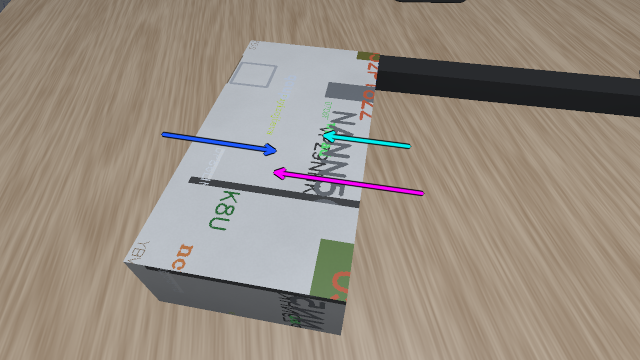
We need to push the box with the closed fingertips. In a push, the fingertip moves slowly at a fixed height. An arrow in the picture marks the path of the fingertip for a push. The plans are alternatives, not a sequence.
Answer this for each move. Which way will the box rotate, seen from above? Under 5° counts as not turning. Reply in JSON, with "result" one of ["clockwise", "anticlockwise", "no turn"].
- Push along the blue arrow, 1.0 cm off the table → {"result": "clockwise"}
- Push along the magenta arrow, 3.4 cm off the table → {"result": "clockwise"}
